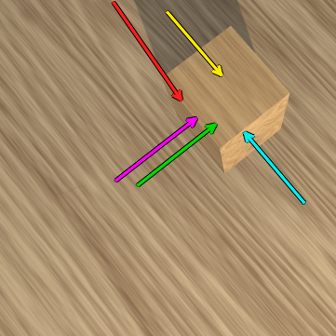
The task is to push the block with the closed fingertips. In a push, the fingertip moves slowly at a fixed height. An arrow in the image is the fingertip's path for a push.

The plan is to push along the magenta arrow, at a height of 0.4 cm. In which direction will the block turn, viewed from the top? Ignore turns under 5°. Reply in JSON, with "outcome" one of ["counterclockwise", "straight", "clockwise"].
{"outcome": "clockwise"}
